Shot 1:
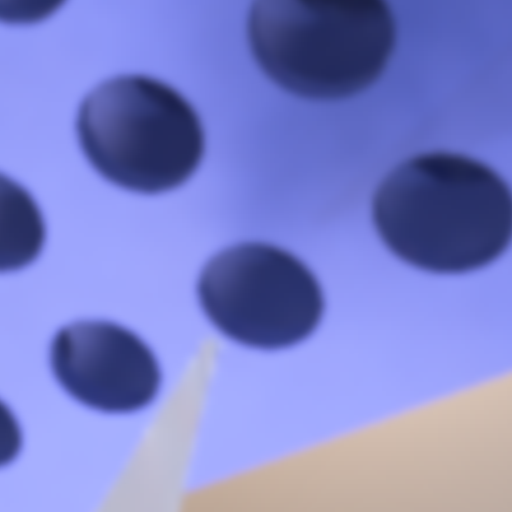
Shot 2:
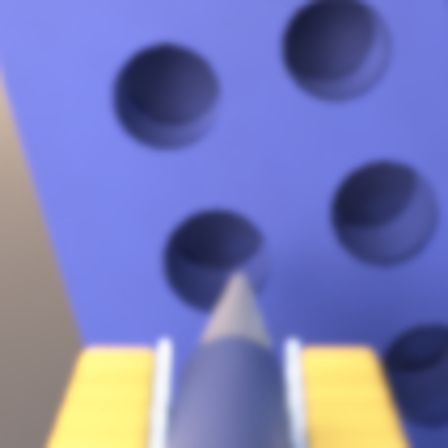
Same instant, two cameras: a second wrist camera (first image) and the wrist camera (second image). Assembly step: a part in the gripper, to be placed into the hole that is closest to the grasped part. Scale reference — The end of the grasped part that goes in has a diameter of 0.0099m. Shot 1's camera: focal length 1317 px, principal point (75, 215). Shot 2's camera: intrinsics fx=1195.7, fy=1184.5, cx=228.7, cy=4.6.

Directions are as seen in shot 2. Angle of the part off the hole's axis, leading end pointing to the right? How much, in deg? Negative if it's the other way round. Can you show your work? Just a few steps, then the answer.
Leading end at (240, 280)
50 mm back along its center line: (230, 425)
If it were straight, that would be at (243, 443)
The difference has a component of 13.3 px to the left
At about 10.86 px/mm, that's 13.3 / 10.86 = 1.2 mm
Its tail end leans asin(1.2 / 50) = 1° that way, so its leading end points to the right
So: 1
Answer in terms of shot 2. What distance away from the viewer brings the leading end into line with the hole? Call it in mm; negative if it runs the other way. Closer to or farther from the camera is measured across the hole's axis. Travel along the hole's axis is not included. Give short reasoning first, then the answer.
Shot 2: leading end at (240, 280), hole at (216, 261)
Shot 1: leading end at (212, 343), hole at (259, 297)
Let g be the gap along the axis, d the offset away from shot 2's camera, and s the offset to the right in shot 2
s ≈ 3.4 mm
In shot 2 it looks 2.4 mm out along the axis: 0.28 g + 0.96 d - 0.03 s = 2.4
In shot 1 it looks 6.8 mm out along the axis: 0.59 g - 0.45 d - 0.67 s = 6.8
Solving: g = 14.2 mm, d = -1.5 mm
So: 1.5
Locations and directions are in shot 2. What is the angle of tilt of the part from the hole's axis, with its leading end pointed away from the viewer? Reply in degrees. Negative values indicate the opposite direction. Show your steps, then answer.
If it were straight, the part would be seen about 17° from end-on
It's seen about 15° from end-on
Its tail end leans 17 - 15 = 2° toward the viewer, so its leading end points away from the viewer
So: 2
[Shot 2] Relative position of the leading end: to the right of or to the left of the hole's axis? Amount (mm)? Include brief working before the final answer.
Leading end at (240, 280), hole at (216, 261)
Gap along the axis ≈ 14.2 mm
Pushed straight in, it lands at (240, 251)
Its miss has a component of 23.4 px to the right
Scale that way ≈ 6.87 px/mm
Offset = 23.4 / 6.87 = 3.4 mm
So: right, 3.4 mm
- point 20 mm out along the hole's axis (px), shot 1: (222, 397)
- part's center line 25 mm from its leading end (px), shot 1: (146, 495)
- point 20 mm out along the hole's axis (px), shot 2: (214, 305)
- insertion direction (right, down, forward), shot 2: [0.00, -0.07, 1.00]
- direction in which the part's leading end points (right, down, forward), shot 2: [0.03, -0.04, 1.00]
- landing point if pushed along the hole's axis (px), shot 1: (239, 276)
